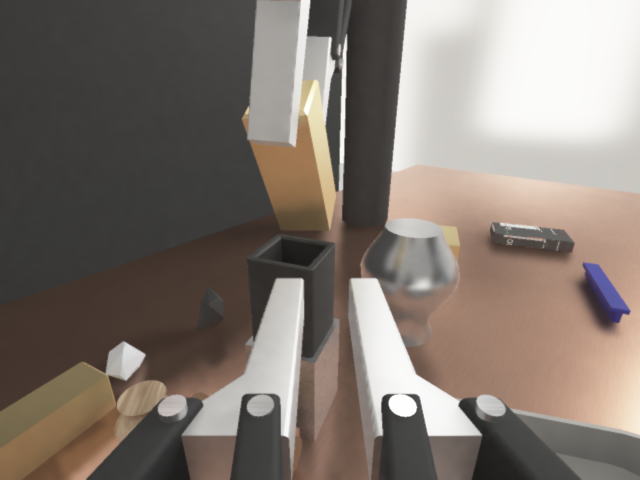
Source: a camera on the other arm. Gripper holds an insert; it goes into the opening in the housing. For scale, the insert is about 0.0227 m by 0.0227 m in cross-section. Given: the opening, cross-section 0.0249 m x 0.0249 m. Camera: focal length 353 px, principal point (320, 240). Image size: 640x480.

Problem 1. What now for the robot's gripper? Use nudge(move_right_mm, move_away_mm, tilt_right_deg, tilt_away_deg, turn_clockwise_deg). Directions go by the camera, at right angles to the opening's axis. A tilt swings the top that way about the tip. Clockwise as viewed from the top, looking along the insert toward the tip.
nudge(-8.0, -7.6, 10, 26, 10)
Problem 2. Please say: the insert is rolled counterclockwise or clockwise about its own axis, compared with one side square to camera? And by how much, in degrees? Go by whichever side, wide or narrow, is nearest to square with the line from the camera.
Clockwise, 19.6°
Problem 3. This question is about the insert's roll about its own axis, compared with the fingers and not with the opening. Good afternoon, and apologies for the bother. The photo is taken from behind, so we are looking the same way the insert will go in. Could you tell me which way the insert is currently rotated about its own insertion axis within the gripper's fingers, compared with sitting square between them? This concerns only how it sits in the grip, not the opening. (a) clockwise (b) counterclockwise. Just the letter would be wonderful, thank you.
a
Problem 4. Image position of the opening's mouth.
(293, 250)
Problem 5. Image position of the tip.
(309, 214)
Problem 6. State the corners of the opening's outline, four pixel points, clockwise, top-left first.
(256, 256), (281, 236), (327, 244), (307, 265)
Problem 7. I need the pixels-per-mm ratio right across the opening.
2.1
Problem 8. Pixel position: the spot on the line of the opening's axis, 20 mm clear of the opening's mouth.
(292, 209)
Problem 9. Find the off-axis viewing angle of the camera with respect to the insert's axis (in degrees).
45.9°
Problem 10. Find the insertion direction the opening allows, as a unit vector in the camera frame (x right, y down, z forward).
[-0.01, 0.92, 0.38]
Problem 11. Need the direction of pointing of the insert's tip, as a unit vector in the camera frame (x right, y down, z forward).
[0.15, 0.64, 0.75]
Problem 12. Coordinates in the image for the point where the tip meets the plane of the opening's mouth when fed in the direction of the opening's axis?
(309, 243)
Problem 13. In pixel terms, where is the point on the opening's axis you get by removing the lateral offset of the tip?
(292, 219)
